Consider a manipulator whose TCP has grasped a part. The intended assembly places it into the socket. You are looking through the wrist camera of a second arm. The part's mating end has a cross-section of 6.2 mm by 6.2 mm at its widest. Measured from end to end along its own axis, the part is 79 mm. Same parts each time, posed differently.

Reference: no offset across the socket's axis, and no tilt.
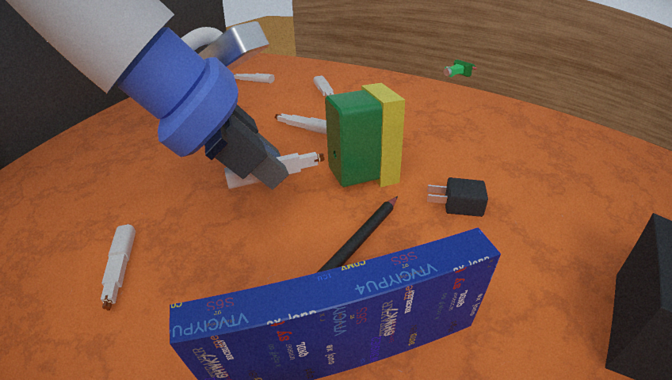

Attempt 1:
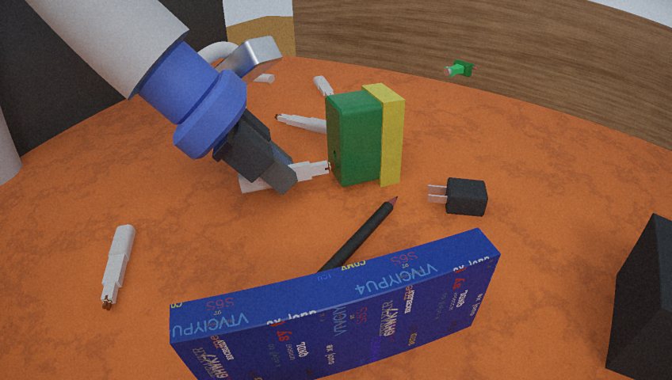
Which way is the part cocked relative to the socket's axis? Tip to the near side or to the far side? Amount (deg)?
6.7° to the near side
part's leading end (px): (334, 165)
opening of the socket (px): (334, 154)
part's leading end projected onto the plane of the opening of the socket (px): (335, 165)
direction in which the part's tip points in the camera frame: [0.97, -0.19, 0.14]

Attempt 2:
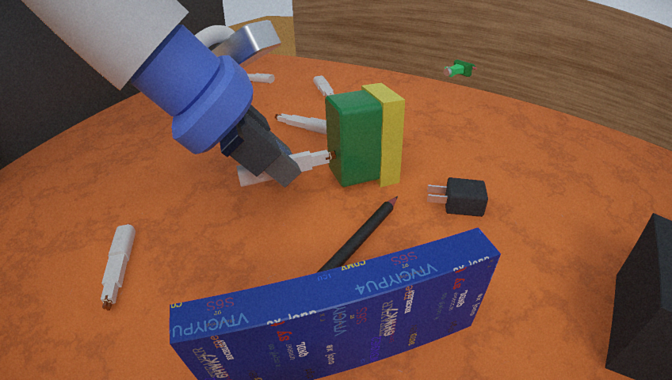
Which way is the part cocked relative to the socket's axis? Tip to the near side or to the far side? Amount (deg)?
0.2° to the far side
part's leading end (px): (334, 154)
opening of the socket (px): (334, 154)
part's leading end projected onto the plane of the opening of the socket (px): (334, 154)
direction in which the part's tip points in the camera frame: [0.94, -0.23, 0.25]

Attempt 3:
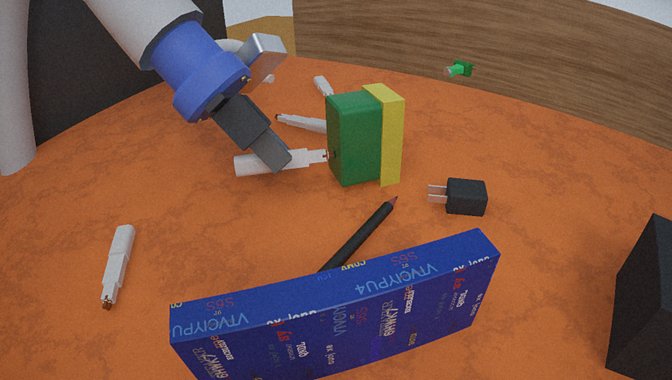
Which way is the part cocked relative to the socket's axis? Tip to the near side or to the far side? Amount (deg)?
9.4° to the near side
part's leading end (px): (333, 154)
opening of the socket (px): (334, 154)
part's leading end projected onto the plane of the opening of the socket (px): (335, 153)
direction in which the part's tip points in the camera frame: [0.99, -0.13, 0.10]

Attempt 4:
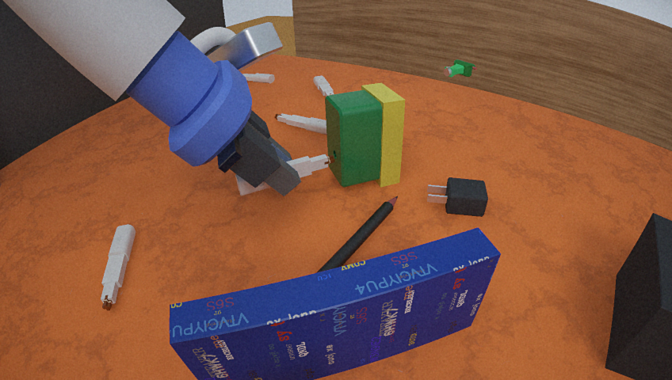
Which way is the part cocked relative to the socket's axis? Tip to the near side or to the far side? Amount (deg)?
4.7° to the far side
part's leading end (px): (333, 158)
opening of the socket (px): (334, 154)
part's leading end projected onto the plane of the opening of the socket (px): (335, 158)
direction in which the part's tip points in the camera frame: [0.91, -0.28, 0.32]

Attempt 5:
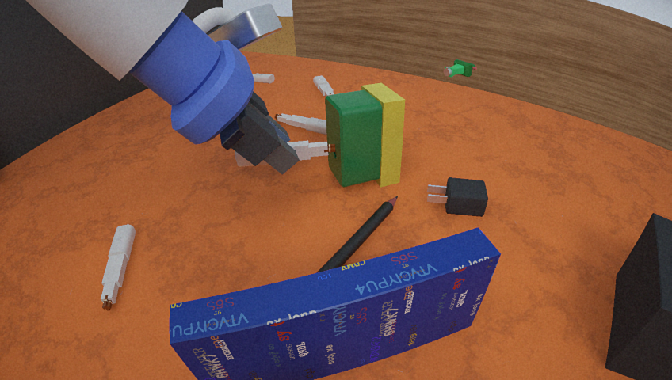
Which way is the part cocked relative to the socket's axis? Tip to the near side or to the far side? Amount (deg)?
17.9° to the near side
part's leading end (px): (335, 147)
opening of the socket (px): (334, 154)
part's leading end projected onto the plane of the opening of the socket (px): (337, 147)
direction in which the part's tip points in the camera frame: [1.00, -0.08, -0.04]

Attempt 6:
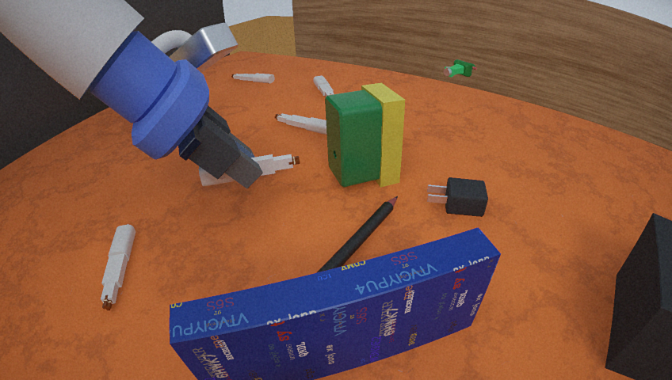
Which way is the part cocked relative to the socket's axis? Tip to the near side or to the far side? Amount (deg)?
5.4° to the near side
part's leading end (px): (299, 159)
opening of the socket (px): (334, 154)
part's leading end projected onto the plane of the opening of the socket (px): (334, 152)
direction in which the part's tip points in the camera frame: [0.97, -0.16, 0.16]

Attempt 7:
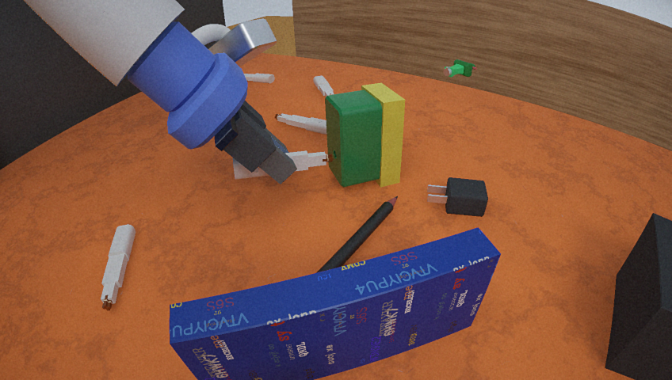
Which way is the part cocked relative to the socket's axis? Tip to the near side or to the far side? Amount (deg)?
0.3° to the near side
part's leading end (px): (332, 157)
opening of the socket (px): (334, 154)
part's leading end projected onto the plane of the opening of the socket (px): (335, 156)
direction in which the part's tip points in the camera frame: [0.96, -0.12, 0.25]
